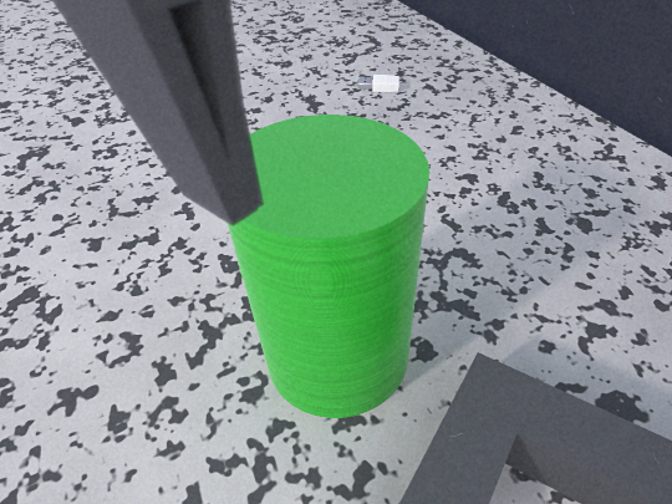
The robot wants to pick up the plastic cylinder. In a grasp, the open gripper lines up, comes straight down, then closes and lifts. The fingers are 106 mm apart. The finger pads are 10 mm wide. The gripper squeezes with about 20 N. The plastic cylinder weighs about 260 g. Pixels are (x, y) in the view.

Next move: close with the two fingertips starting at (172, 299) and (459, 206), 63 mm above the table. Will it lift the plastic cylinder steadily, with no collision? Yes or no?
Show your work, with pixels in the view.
Way in: clear.
The fingers overlap it by 33 mm from their tips.
Width at the pads: 61 mm
Once gripped, the pads press on it head-on.
Weight: about 260 g
Center of mass: (332, 278), 0 mm horizontally from the middle of where it's gripped
The pads can hold that.
Answer: Yes
